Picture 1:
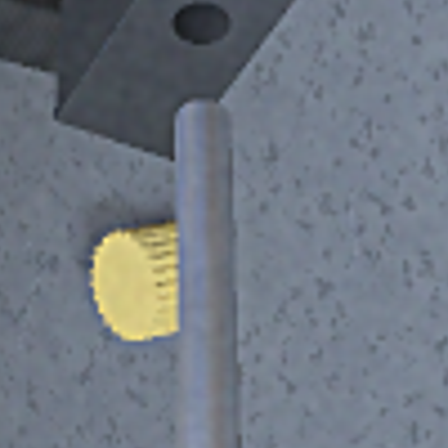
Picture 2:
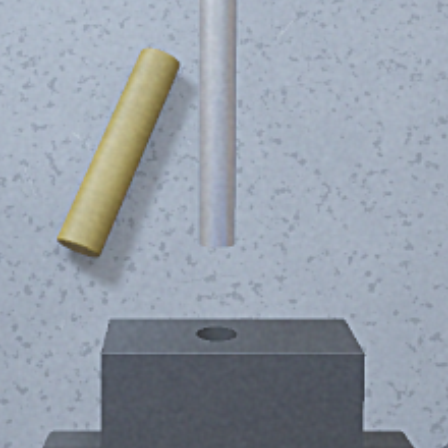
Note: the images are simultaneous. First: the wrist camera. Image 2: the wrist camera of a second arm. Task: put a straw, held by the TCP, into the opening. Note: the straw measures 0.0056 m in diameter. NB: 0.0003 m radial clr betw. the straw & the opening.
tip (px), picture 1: (203, 118)
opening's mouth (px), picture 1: (201, 23)
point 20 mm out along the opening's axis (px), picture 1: (203, 161)
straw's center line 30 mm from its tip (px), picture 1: (207, 358)
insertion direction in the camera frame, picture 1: [0.03, -0.71, 0.70]
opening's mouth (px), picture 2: (216, 333)
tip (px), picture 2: (216, 243)
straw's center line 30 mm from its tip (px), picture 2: (217, 44)
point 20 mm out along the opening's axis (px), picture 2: (217, 205)
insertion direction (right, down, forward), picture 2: [0.00, 0.99, 0.10]
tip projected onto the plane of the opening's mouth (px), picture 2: (216, 333)
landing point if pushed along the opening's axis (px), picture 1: (201, 23)

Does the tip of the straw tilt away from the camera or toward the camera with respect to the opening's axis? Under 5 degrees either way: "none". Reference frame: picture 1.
none

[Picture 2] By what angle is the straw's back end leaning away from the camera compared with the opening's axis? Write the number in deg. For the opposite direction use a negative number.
0
